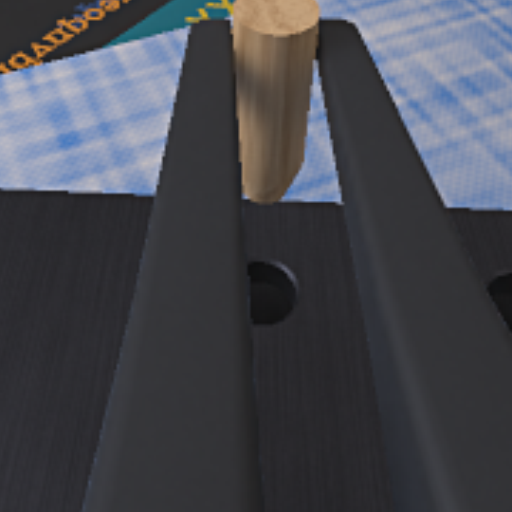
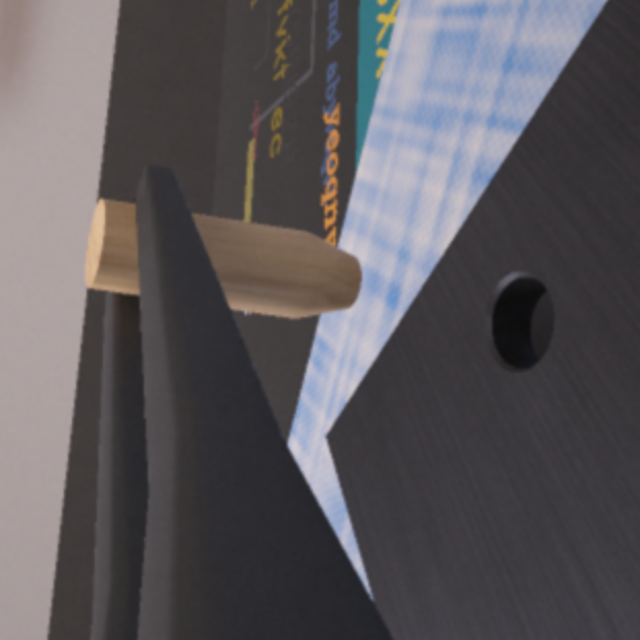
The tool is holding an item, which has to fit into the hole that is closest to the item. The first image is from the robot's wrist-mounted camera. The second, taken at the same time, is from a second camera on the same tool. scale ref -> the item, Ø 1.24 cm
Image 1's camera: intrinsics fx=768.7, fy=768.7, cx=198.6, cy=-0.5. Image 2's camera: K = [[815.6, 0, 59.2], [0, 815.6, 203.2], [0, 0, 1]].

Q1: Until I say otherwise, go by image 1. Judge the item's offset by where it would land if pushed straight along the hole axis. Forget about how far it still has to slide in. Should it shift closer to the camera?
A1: Yes
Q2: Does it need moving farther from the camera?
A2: No.
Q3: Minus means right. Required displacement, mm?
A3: -1 mm
